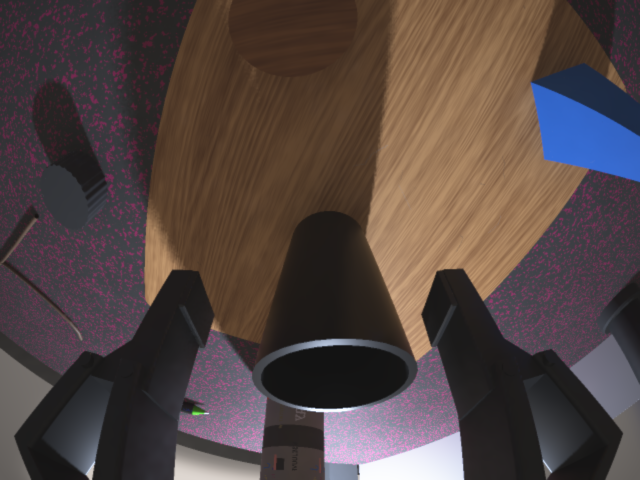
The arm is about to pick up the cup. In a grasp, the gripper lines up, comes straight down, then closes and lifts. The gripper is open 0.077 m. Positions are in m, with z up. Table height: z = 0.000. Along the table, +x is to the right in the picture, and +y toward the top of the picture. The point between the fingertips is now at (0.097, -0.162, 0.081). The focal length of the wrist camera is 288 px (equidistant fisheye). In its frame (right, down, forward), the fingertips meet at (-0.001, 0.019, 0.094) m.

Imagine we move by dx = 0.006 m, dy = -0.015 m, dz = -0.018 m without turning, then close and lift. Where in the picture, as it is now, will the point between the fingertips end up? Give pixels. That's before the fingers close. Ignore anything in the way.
(332, 290)

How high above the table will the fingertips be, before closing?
0.063 m

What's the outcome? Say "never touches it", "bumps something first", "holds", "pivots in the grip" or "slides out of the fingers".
holds

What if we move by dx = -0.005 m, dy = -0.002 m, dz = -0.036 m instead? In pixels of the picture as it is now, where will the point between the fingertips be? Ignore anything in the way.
(305, 238)

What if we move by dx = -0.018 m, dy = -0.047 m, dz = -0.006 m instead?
(278, 354)

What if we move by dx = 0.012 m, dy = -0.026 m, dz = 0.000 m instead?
(349, 339)

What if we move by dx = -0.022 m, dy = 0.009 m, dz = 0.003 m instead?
(246, 284)
